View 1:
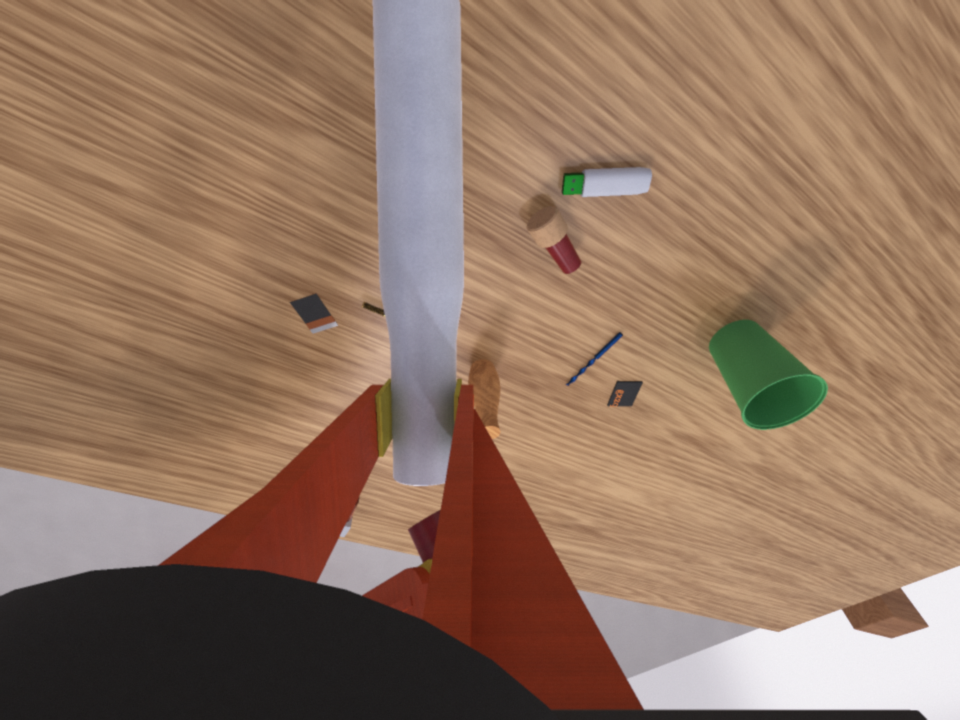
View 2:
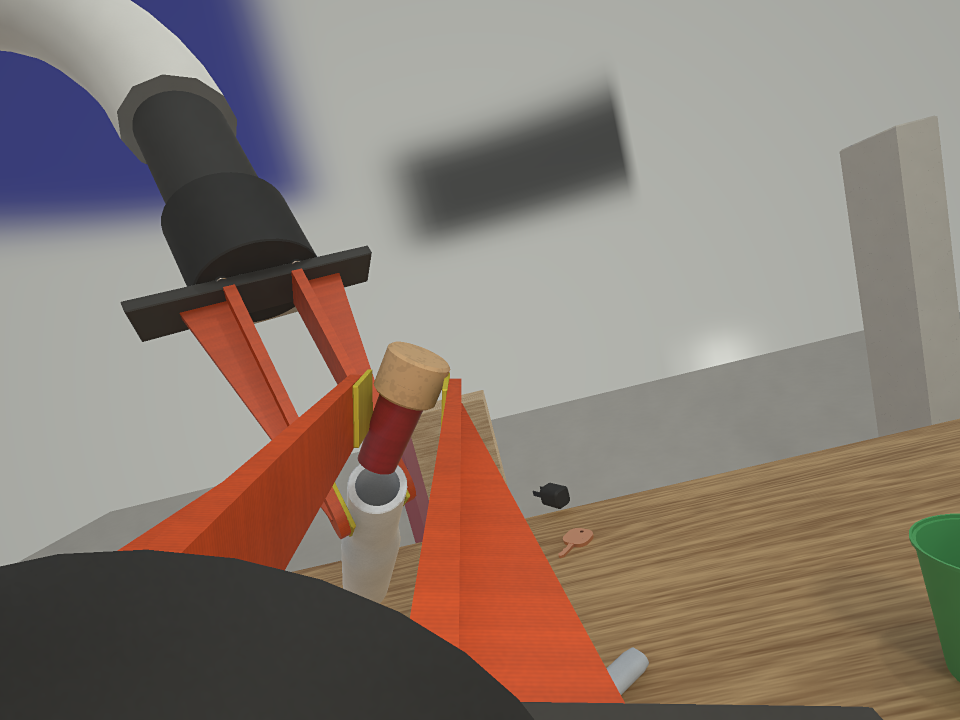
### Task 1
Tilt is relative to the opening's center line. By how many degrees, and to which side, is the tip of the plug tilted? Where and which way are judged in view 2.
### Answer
14° to the left
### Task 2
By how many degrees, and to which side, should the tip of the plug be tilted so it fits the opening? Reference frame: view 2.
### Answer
14° to the right
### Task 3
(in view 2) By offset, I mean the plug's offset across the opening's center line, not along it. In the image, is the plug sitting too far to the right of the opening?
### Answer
No
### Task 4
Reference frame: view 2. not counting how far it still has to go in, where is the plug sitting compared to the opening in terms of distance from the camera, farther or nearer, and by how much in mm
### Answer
farther, 2.1 mm
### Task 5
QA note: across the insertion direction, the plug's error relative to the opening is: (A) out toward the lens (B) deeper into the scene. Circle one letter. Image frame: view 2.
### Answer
B
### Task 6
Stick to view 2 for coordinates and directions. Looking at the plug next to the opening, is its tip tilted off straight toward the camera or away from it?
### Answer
Its tip is tilted off toward the camera.
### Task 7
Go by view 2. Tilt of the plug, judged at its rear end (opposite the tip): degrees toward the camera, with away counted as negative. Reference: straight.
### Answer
-34°
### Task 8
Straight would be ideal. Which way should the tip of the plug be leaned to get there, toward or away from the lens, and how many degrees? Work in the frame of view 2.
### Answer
Away from the lens, 34°
